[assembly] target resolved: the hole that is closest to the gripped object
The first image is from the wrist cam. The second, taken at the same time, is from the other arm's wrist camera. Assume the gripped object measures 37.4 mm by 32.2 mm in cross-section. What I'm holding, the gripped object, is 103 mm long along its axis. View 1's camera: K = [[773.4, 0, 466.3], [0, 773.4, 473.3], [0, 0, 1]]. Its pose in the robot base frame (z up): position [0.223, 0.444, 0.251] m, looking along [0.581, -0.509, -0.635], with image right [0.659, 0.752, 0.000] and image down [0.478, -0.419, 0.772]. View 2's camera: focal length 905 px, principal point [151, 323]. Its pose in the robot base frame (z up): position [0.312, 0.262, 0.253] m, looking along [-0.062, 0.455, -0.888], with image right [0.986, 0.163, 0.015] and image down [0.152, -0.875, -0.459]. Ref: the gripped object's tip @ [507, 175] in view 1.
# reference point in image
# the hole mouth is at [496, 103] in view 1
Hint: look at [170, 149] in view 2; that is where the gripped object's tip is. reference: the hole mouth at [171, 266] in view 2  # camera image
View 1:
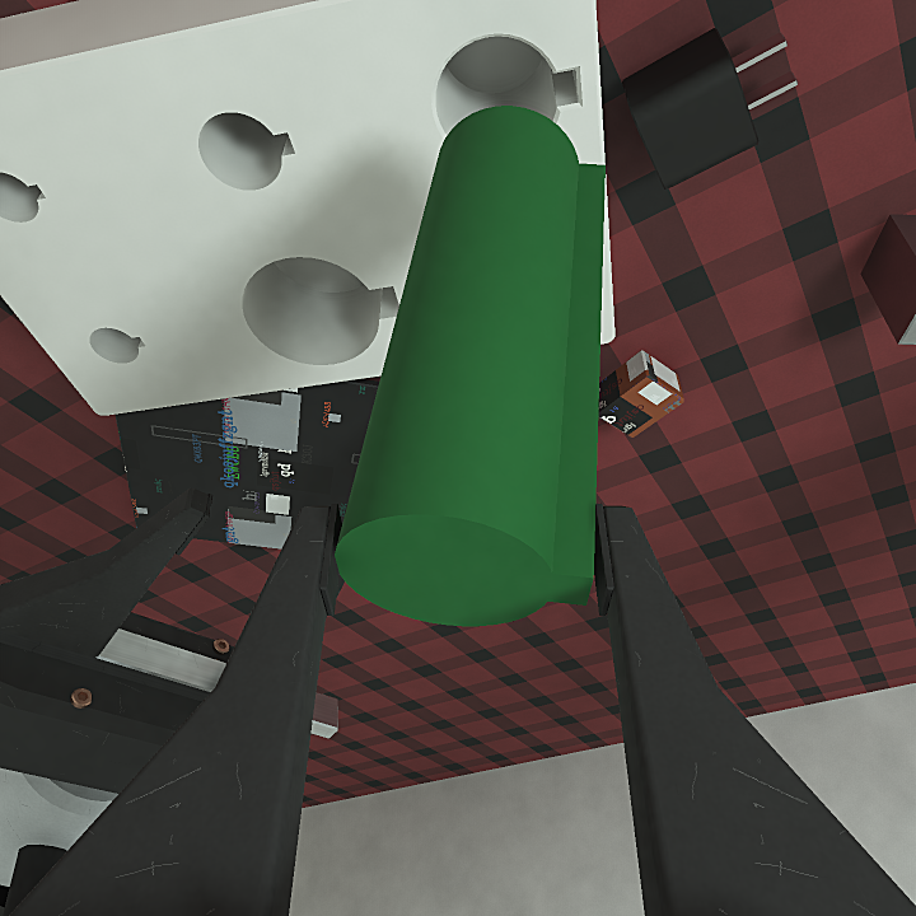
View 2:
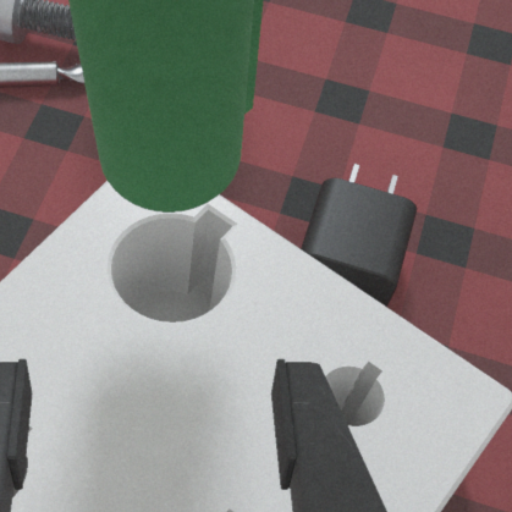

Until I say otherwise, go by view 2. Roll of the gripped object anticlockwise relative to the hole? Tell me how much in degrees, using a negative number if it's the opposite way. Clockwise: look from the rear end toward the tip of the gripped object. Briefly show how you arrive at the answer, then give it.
Across its tip, its midline runs from [105, 197] to [232, 102]
Matched to the hole, that would run from [116, 207] to [221, 93]
So it's rolled about 11° clockwise
=> -11

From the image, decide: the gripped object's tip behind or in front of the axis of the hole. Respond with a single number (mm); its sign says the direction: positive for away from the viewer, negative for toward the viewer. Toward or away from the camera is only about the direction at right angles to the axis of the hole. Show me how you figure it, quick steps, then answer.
View 2: tip at [170, 149], hole at [171, 266]
View 1: tip at [507, 175], hole at [496, 103]
Let g be the gap along the axis, d the offset away from view 2's camera, and s the offset to the right in view 2
s ≈ -2.1 mm
In view 2 it looks 26.4 mm out along the axis: 0.51 g + 0.86 d + 0.01 s = 26.4
In view 1 it looks 14.8 mm out along the axis: 0.42 g - 0.61 d + 0.67 s = 14.8
Solving: g = 44.7 mm, d = 4.2 mm
=> 4.2

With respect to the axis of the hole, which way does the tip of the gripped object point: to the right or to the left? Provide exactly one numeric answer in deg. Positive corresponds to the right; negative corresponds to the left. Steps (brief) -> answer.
Tip at [170, 149]
30 mm back along its center line: [165, 67]
If it were straight, that would be at [175, 53]
The difference has a component of 8.6 px to the left
At about 5.1 px/mm, that's 8.6 / 5.1 = 1.7 mm
Its rear end leans asin(1.7 / 30) = 3° that way, so its tip points to the right
=> 3

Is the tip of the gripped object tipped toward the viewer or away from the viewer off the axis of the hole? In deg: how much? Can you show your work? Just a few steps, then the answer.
If it were straight, the gripped object would be seen about 38° from end-on
It's seen about 32° from end-on
Its rear end leans 38 - 32 = 6° toward the viewer, so its tip points away from the viewer
=> Away, 6°
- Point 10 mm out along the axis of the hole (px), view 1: [497, 121]
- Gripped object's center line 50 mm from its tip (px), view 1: [483, 328]
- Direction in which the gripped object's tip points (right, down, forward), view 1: [0.12, -0.80, 0.59]
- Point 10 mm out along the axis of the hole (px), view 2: [173, 246]
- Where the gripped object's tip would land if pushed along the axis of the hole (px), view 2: [164, 253]
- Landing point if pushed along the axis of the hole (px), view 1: [502, 86]

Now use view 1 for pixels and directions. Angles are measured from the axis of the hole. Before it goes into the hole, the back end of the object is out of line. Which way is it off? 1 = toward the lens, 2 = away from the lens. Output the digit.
2

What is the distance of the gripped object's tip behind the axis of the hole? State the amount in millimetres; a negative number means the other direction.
-4.4

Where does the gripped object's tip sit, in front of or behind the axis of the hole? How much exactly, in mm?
In front, 4.4 mm

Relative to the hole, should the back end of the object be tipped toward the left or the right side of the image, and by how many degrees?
Toward the right side, 7 degrees
